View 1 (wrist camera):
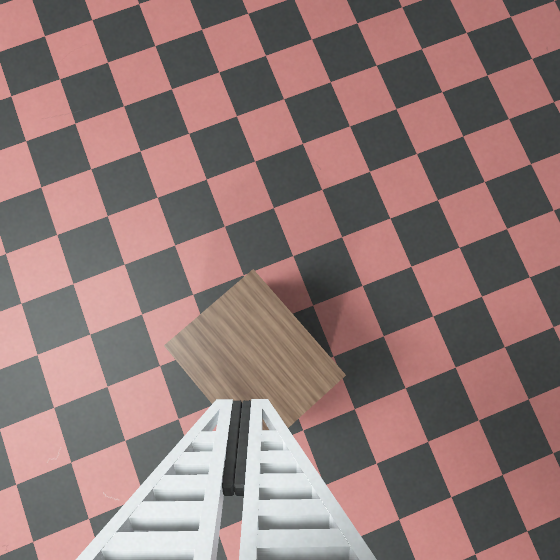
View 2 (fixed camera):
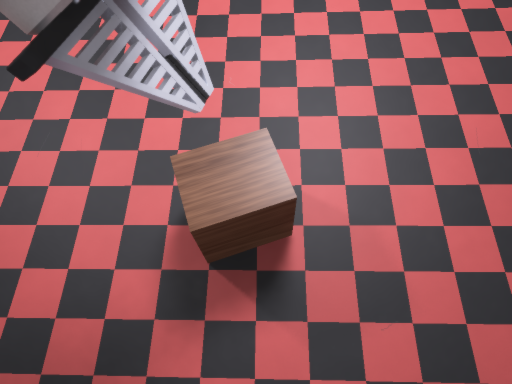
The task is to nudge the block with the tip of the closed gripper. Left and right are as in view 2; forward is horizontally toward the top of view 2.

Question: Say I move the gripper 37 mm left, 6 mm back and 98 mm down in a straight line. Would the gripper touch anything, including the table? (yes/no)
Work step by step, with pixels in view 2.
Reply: Path of the gripper's tip: [204, 101] to [174, 205]
Height above the table: 131 mm to 33 mm
After 70 mm, a finger hits the block at [183, 172].
Answer: yes
